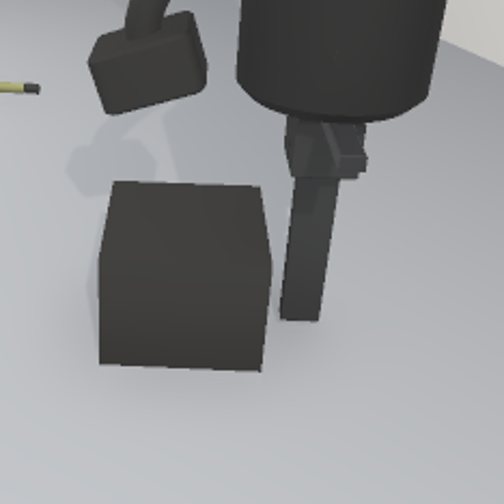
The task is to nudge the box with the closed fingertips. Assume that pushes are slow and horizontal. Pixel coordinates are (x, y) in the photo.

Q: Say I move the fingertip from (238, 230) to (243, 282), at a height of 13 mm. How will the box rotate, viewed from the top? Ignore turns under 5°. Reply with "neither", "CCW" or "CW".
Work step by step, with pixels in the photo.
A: In the photo, it goes mostly down.
The center of mass is at (183, 271). Projected to the push's height, it's at (182, 294).
The push's line passes right of the center of mass.
Pushing down, right of the center of mass, turns it clockwise.
Answer: CW
